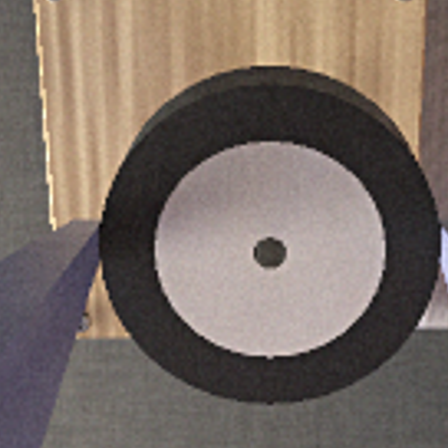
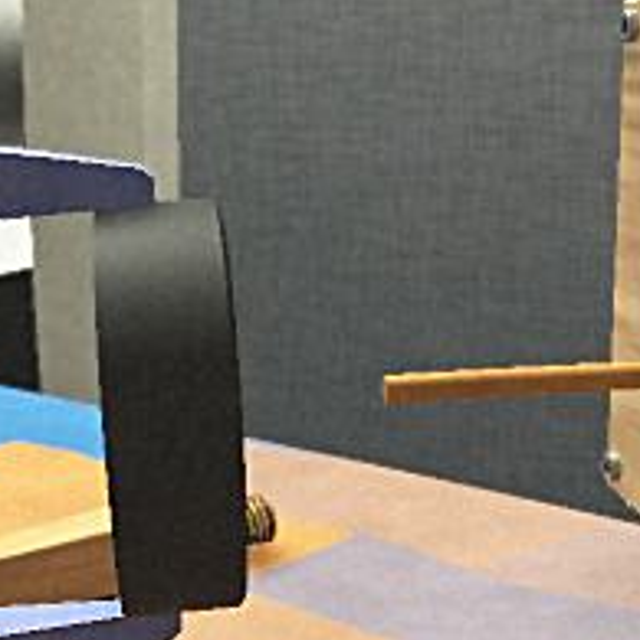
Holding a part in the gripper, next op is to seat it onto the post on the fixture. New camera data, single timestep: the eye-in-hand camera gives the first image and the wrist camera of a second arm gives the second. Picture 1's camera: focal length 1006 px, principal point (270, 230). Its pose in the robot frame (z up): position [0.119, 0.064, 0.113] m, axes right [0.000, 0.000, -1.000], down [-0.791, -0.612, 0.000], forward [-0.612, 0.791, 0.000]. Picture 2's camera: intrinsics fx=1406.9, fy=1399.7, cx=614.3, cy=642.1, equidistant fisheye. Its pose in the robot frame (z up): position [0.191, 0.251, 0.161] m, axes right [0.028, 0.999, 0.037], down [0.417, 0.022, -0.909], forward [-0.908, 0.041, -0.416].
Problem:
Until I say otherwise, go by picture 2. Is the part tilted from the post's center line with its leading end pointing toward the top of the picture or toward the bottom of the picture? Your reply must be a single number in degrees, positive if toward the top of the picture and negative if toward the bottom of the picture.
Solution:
0
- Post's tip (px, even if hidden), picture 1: (270, 183)
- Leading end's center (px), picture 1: (270, 220)
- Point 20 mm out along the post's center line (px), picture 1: (270, 216)
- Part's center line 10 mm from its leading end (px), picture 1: (270, 239)
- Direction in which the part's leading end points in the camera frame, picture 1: [0.00, -0.34, 0.94]
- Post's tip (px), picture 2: (385, 390)
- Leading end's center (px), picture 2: (226, 402)
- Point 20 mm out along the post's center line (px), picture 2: (239, 401)
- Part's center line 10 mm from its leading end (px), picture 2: (152, 408)
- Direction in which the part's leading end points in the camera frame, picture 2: [0.94, -0.11, 0.32]
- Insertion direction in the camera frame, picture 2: [0.94, -0.11, 0.32]
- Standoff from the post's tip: 22 mm
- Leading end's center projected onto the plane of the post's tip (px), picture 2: (385, 390)
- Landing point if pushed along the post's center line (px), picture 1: (270, 183)
